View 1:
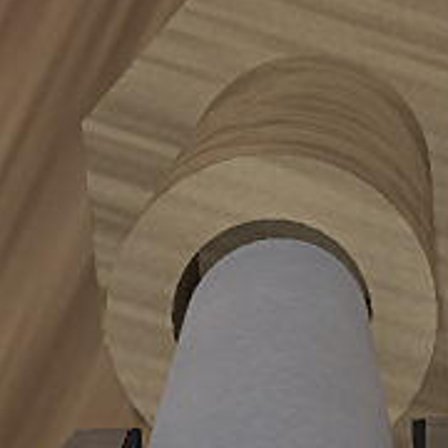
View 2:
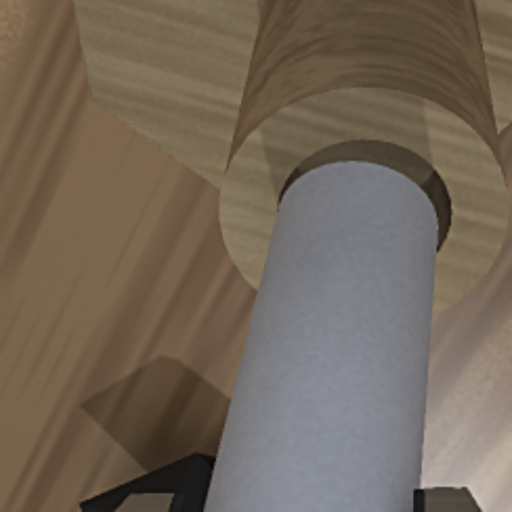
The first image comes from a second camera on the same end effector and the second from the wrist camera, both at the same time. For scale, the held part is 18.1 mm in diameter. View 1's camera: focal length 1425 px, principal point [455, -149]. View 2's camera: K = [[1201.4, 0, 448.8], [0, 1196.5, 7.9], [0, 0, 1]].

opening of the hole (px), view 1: [272, 316]
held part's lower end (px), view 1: [277, 331]
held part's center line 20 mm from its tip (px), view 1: [274, 396]
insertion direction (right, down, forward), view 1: [-0.03, -0.05, 1.00]
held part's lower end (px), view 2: [357, 225]
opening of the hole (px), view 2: [364, 214]
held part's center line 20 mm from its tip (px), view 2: [336, 360]
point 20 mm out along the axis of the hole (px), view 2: [361, 328]
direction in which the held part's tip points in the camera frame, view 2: [0.04, -0.51, 0.86]
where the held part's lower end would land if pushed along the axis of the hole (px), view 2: [358, 211]
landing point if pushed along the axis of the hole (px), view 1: [279, 320]

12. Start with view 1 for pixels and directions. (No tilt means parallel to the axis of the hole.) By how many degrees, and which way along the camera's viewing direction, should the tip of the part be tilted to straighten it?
8° toward the camera

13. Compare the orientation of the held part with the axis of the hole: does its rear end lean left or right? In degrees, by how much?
3° right

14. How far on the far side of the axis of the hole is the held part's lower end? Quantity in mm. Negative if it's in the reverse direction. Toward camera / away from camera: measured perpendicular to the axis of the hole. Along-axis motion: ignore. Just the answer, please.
+0.2

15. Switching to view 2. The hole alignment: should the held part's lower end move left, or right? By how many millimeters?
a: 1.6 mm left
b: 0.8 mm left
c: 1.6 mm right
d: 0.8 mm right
d

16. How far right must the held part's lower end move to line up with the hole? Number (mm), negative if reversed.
+0.8
